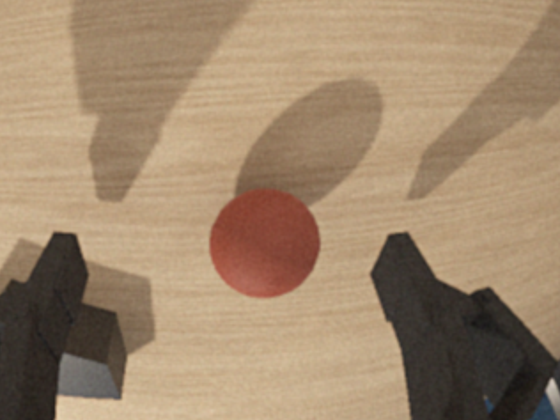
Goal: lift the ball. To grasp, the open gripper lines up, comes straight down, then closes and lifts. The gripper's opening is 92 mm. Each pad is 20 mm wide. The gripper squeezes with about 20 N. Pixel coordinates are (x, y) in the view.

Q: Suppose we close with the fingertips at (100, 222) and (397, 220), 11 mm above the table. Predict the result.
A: It's held firmly, and lifts cleanly.
